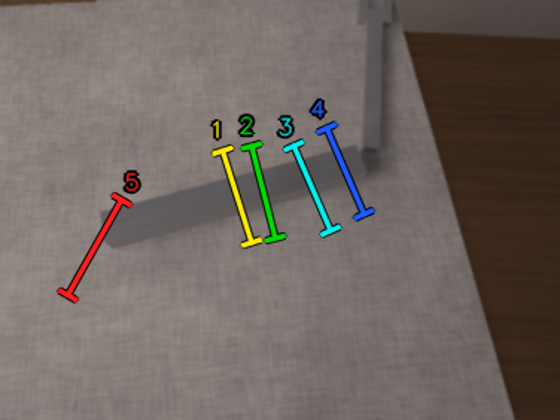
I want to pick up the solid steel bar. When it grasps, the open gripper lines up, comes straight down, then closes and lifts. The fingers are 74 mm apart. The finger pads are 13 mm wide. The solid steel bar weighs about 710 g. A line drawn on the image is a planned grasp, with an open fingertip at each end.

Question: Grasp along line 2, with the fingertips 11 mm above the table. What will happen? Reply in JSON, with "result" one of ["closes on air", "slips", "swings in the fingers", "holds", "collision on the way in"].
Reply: {"result": "holds"}
